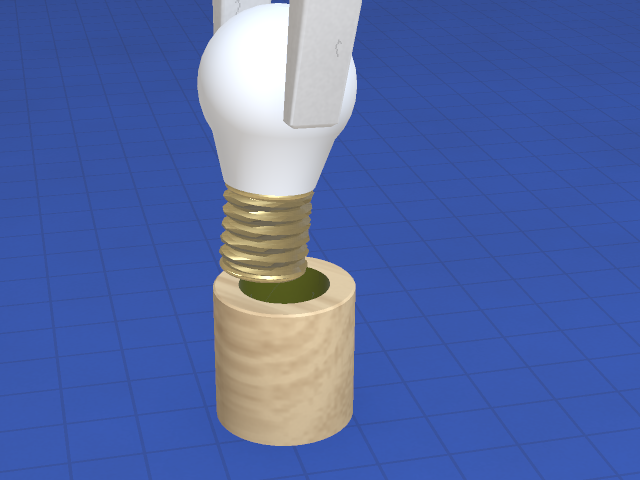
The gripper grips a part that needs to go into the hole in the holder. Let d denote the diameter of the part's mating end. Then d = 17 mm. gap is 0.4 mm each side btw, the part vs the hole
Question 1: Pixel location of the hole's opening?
(284, 283)
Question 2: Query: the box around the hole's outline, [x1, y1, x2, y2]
[238, 264, 330, 303]
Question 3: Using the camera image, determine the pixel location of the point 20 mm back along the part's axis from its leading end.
(270, 166)
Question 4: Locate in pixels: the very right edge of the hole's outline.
(329, 283)
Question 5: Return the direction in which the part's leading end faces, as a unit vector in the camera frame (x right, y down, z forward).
[-0.09, 0.94, 0.32]
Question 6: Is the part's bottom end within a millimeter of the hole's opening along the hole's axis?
no
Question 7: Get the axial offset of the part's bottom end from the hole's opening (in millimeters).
5
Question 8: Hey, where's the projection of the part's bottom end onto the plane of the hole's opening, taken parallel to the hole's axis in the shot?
(262, 294)
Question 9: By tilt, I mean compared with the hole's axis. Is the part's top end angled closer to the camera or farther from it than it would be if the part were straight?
It's angled farther from the camera.
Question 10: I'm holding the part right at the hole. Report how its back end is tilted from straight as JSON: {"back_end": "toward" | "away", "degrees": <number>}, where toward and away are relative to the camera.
{"back_end": "away", "degrees": 4}
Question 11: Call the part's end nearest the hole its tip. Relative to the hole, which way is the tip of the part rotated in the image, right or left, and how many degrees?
Left, 5 degrees
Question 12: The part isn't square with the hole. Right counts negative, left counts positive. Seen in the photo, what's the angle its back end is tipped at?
-5°
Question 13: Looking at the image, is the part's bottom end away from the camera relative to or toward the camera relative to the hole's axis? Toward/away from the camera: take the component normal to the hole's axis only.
toward
